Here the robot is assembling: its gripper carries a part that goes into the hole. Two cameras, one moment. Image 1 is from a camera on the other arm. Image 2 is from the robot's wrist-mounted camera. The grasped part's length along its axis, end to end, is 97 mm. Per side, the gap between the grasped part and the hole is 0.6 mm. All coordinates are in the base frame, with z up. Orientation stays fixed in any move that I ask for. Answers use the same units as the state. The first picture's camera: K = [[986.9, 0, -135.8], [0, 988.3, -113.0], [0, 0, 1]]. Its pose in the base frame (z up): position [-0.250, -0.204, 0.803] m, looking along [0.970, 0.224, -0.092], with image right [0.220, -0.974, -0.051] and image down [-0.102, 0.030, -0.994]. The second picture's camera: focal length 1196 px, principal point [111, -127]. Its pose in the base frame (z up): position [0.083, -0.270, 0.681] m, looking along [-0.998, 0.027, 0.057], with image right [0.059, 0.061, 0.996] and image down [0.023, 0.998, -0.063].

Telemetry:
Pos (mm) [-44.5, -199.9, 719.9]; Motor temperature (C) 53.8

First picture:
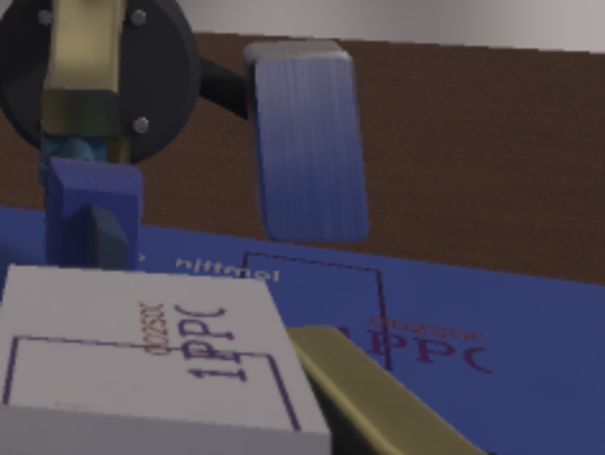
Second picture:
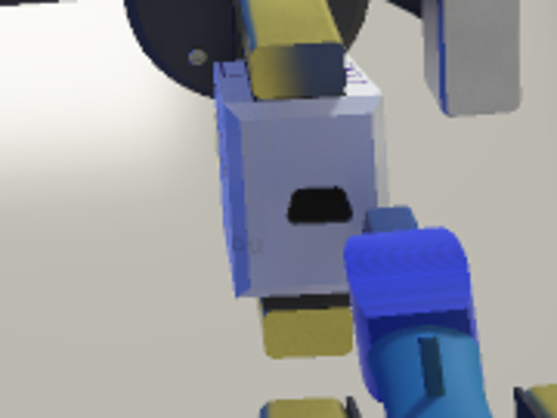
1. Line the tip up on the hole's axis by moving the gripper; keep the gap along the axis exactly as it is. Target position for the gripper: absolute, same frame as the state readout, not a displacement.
[-45.6, -201.7, 708.9]

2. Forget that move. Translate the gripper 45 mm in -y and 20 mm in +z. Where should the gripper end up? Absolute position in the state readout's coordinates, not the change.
[-44.5, -244.9, 739.9]
